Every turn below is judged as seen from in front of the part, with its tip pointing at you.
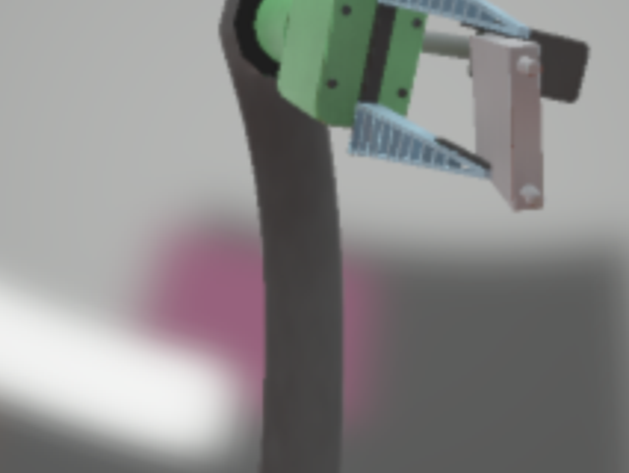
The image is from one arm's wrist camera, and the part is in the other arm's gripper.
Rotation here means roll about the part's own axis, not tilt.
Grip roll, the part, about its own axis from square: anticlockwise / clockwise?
Anticlockwise
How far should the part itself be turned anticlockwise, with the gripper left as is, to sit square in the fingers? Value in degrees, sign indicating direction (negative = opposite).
-16
